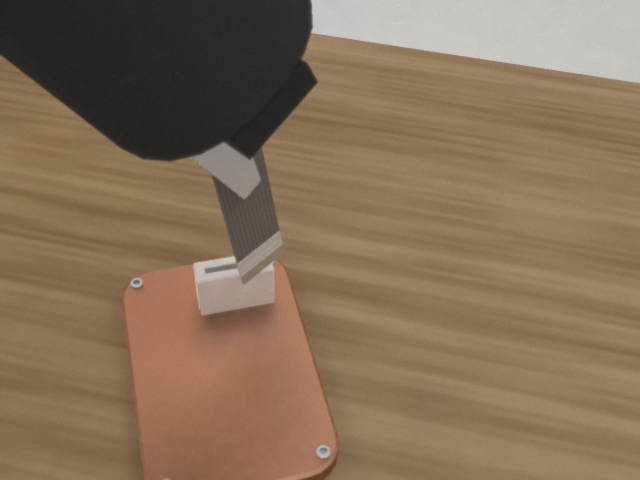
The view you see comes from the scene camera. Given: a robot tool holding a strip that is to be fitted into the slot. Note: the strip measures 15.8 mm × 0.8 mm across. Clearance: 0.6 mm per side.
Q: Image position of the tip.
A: (263, 267)

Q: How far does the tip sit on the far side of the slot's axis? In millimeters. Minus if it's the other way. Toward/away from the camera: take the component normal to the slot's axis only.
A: -6.7

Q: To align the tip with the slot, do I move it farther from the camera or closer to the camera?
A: Farther

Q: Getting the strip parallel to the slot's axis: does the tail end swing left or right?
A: Right

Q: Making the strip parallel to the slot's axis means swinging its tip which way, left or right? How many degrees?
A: Left, 7.5°

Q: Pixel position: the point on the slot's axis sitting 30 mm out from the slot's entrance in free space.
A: (228, 192)

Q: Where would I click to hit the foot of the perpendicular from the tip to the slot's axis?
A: (232, 252)

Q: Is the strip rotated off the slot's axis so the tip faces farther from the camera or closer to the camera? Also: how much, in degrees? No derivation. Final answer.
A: Farther, 3.5°

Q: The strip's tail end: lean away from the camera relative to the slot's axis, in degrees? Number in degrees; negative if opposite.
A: -3.5

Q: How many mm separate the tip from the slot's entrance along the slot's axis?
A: 5.8 mm

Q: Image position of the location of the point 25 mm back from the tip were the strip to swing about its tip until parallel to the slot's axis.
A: (261, 205)

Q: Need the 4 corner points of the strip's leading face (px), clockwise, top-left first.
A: (242, 283), (282, 251), (284, 252), (243, 285)

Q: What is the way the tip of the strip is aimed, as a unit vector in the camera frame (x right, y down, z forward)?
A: [0.10, 0.63, 0.77]

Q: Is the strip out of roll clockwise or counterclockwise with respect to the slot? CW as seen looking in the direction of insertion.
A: Counterclockwise

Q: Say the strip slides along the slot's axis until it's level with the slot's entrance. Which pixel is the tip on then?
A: (263, 281)

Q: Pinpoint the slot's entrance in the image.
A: (233, 265)
